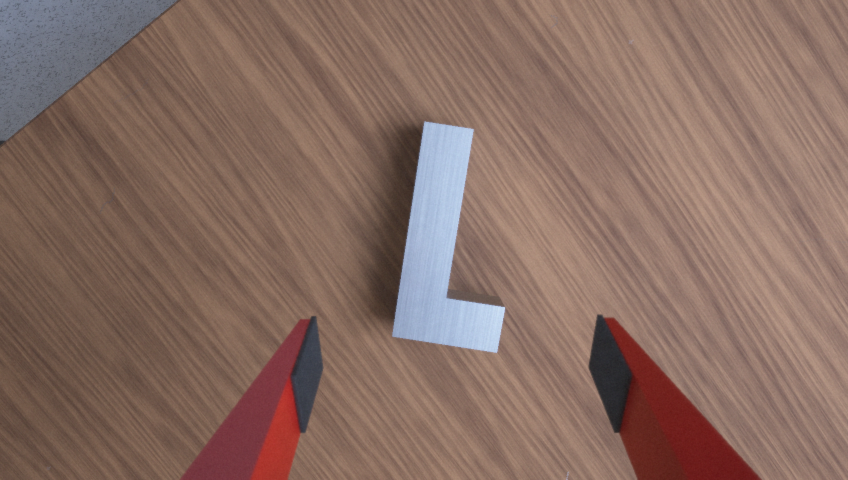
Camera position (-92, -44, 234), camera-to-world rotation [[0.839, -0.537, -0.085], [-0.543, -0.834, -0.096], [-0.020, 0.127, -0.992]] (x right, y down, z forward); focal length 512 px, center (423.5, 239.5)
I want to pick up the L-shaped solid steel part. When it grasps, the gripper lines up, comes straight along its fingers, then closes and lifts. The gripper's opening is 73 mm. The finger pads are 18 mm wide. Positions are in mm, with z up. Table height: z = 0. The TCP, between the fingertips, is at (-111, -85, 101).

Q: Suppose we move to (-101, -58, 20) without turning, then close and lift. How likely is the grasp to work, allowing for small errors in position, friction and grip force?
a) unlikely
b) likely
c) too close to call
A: c

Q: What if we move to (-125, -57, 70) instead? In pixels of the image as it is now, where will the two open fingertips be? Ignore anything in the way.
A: (258, 264) and (483, 262)

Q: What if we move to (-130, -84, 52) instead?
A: (305, 322) and (504, 321)
